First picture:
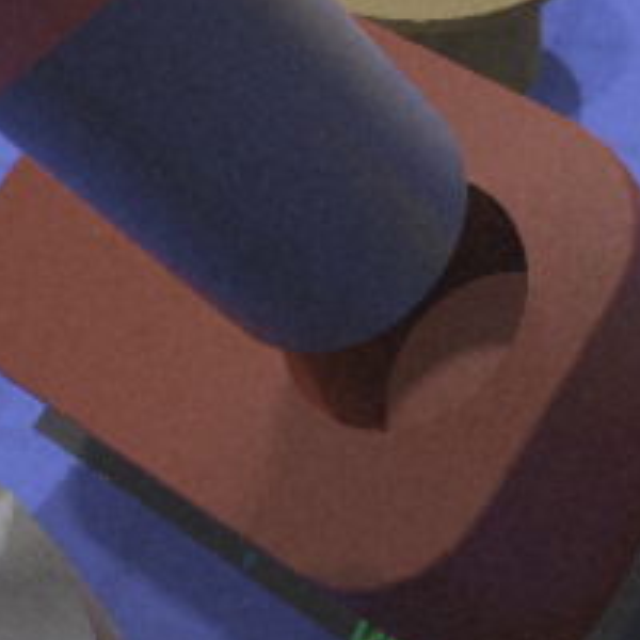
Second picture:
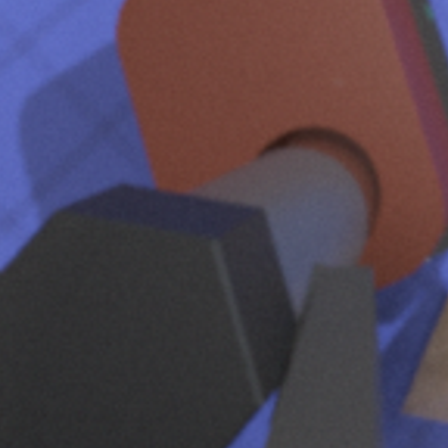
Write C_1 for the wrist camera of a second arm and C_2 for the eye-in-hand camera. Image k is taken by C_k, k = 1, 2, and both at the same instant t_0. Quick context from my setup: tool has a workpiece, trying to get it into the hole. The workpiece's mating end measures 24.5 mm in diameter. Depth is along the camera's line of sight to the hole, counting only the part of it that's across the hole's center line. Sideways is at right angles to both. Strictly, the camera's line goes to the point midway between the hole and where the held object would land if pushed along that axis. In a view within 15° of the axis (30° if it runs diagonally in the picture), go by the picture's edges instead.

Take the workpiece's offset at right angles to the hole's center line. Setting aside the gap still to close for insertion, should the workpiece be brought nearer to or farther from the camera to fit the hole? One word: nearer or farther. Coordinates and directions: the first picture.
farther
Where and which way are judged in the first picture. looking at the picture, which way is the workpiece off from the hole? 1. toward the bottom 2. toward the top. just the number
2
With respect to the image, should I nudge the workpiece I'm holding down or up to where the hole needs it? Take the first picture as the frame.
down
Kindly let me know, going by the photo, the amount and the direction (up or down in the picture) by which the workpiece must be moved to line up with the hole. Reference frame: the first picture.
Down, 1.2 mm
